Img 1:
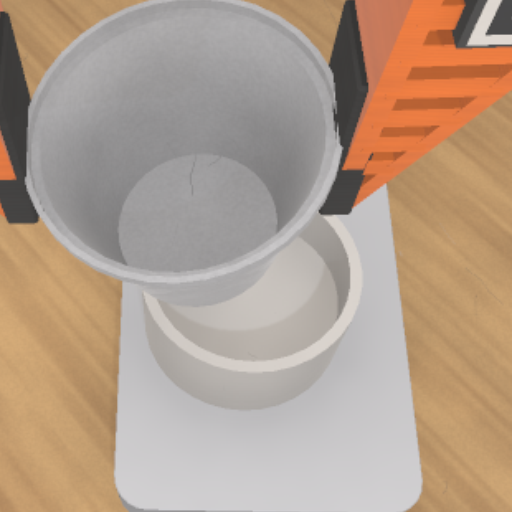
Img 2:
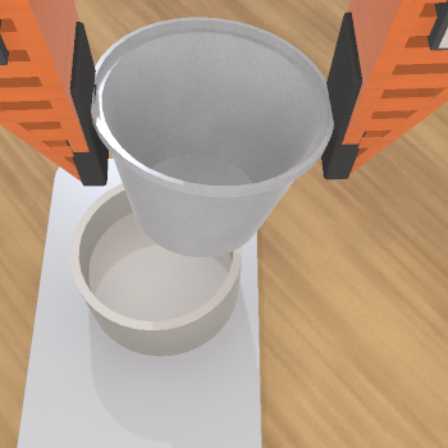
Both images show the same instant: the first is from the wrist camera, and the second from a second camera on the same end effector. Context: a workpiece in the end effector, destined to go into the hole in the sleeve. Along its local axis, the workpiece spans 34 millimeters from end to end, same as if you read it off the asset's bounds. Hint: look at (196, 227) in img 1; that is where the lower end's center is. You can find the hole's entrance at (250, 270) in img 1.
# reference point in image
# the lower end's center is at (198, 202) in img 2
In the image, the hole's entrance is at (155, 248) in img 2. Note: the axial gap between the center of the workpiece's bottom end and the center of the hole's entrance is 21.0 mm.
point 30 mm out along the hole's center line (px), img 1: (265, 190)
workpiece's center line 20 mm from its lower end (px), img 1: (186, 177)
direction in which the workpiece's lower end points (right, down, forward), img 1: [0.15, 0.26, 0.96]
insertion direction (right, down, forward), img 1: [0.04, 0.38, 0.92]
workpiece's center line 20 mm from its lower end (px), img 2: (206, 145)
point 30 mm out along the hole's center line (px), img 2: (144, 191)
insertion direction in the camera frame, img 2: [0.04, 0.38, 0.92]
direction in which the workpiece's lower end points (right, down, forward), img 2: [-0.08, 0.50, 0.86]
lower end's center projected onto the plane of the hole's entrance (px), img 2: (200, 241)
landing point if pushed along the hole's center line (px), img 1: (194, 279)
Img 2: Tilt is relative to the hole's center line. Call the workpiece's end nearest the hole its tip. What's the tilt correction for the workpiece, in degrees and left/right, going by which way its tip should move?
8° right
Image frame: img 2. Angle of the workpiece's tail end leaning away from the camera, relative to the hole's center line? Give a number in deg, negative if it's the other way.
+7
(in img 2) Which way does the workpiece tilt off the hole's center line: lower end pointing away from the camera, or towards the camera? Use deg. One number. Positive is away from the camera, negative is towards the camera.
-7
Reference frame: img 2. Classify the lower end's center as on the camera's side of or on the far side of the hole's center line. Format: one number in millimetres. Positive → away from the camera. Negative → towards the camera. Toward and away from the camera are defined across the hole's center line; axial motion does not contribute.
0
